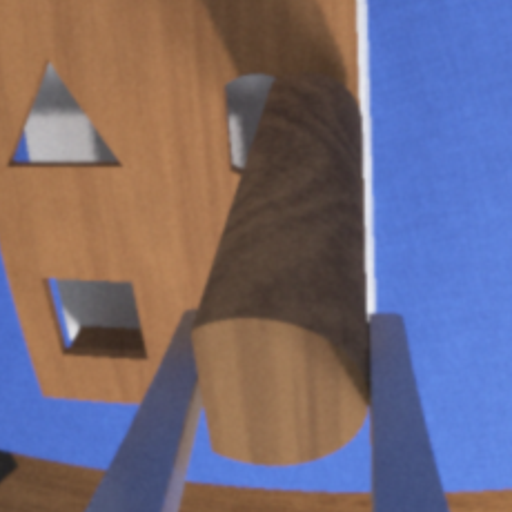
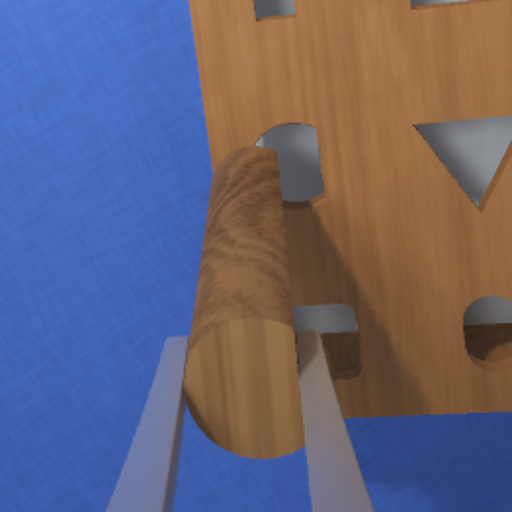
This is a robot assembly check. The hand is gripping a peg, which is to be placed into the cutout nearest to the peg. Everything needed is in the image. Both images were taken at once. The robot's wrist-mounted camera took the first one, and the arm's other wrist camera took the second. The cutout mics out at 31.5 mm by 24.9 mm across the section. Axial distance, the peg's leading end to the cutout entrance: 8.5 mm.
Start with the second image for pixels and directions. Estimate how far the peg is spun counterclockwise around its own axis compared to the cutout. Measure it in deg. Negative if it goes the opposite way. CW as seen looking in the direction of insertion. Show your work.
Across its tip, its midline runs from (220, 191) to (290, 187)
Matched to the cutout, that would run from (220, 192) to (290, 186)
So it's rolled about 2° clockwise
Answer: -2
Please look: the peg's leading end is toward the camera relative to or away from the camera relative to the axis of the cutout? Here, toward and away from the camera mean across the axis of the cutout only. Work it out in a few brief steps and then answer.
The second image: tip at (255, 189), cutout at (294, 166)
The first image: tip at (306, 125), cutout at (258, 127)
Let g be the gap along the axis, d the offset away from the second image's camera, and s the offset to the right in the second image
s ≈ -13.9 mm
In the second image it looks 7.2 mm out along the axis: 0.41 g + 0.91 d + 0.06 s = 7.2
In the first image it looks -4.6 mm out along the axis: 0.35 g - 0.91 d + 0.22 s = -4.6
Solving: g = 8.5 mm, d = 5.0 mm
Answer: Away
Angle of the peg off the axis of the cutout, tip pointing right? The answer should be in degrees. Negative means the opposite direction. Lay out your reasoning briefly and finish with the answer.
Tip at (255, 189)
50 mm back along its center line: (256, 261)
If it were straight, that would be at (251, 270)
The difference has a component of 4.4 px right
At about 3.59 px/mm, that's 4.4 / 3.59 = 1.2 mm
Its back end leans asin(1.2 / 50) = 1° that way, so its tip points left
Answer: -1
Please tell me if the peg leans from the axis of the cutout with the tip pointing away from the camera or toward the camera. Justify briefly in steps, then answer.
Tip at (255, 189)
50 mm back along its center line: (256, 261)
If it were straight, that would be at (251, 270)
The difference has a component of 9.6 px toward the camera
At about 3.35 px/mm, that's 9.6 / 3.35 = 2.9 mm
Its back end leans asin(2.9 / 50) = 3° that way, so its tip points away from the camera
Answer: Away
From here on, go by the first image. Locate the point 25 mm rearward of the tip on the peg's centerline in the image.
(299, 165)
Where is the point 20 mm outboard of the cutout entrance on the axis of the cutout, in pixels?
(250, 153)
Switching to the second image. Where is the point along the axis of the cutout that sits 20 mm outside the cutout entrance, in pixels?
(296, 192)
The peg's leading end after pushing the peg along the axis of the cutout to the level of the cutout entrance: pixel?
(255, 178)
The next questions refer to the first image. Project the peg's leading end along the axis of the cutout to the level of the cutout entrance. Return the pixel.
(307, 115)
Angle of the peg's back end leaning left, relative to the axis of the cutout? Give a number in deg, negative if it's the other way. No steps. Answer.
1
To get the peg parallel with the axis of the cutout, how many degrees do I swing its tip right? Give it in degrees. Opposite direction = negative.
-1
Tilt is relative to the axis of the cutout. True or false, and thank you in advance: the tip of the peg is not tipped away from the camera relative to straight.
True
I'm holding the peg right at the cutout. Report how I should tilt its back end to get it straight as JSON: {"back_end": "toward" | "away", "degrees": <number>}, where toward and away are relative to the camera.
{"back_end": "toward", "degrees": 3}
